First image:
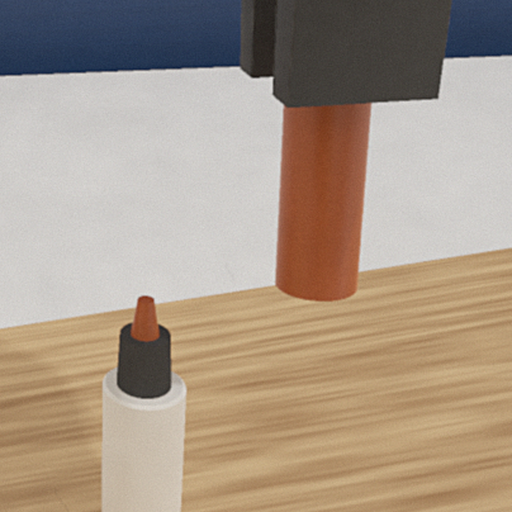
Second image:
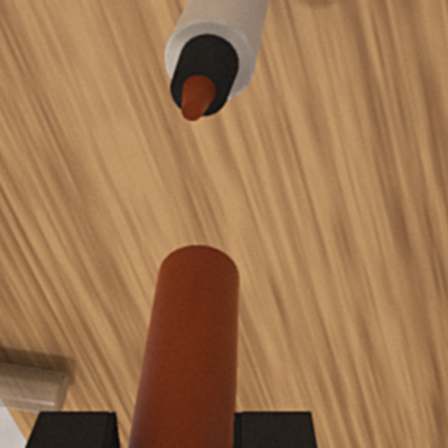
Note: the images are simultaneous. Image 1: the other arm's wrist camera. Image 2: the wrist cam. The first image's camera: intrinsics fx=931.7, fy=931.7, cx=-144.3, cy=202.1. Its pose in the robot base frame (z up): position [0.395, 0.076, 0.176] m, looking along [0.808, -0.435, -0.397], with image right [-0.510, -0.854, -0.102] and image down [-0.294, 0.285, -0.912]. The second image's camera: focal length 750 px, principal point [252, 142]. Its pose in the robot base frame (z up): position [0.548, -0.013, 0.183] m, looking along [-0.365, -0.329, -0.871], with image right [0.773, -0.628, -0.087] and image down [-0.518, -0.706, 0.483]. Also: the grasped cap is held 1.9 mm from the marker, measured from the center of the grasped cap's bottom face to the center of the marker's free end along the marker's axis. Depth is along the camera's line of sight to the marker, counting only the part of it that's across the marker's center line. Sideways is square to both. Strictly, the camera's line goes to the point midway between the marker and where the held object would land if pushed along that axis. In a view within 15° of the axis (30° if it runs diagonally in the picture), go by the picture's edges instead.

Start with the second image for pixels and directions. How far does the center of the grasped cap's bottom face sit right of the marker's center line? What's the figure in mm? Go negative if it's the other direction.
8.0
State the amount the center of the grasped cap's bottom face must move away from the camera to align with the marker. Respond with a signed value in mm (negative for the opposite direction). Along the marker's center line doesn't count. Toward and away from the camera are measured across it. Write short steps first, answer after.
The second image: leading end at [198, 276], marker at [191, 111]
The first image: leading end at [315, 286], marker at [145, 299]
Let g be the gap along the axis, d the offset away from the second image's camera, and s the offset to the right in the second image
s ≈ 8.0 mm
In the second image it looks 25.3 mm out along the axis: 0.48 g + 0.88 d - 0.07 s = 25.3
In the first image it looks 3.9 mm out along the axis: 0.87 g - 0.06 d + 0.49 s = 3.9
Solving: g = 1.9 mm, d = 28.3 mm
Answer: -28.3
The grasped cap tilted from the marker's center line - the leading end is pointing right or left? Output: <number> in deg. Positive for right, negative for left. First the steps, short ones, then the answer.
Leading end at [198, 276]
30 mm back along its center line: [184, 423]
If it were straight, that would be at [164, 423]
The difference has a component of 18.9 px right
At about 7.67 px/mm, that's 18.9 / 7.67 = 2.5 mm
Its rear end leans asin(2.5 / 30) = 5° that way, so its leading end points left
Answer: -5
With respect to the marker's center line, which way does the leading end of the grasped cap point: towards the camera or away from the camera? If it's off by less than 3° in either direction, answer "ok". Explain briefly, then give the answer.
If it were straight, the grasped cap would be seen about 40° from end-on
It's seen about 39° from end-on
Its rear end leans 40 - 39 = 1° towards the camera, so its leading end points away from the camera
Answer: ok
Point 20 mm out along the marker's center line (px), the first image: [148, 201]
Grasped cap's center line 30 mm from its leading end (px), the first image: [325, 125]
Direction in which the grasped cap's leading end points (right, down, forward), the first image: [0.10, 0.94, 0.32]
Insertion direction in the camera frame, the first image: [0.10, 0.91, 0.40]
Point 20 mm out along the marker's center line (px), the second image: [166, 183]
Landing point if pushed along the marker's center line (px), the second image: [200, 269]
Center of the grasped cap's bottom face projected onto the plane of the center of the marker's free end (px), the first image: [314, 295]
